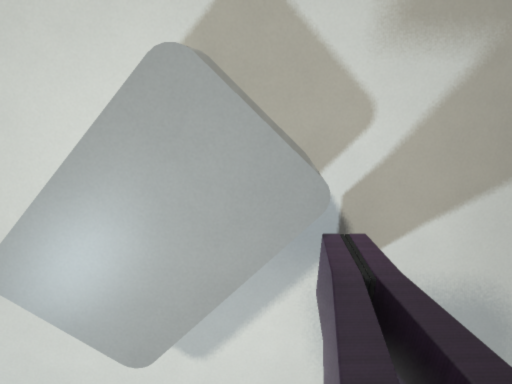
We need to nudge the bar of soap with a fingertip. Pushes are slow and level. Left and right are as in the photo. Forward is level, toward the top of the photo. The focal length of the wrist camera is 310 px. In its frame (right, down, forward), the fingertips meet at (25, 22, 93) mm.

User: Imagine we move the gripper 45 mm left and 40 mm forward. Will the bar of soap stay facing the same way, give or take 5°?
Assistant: No

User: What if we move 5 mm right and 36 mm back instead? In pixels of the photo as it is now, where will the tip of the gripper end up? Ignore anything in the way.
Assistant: (344, 352)

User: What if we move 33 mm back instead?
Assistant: (330, 345)
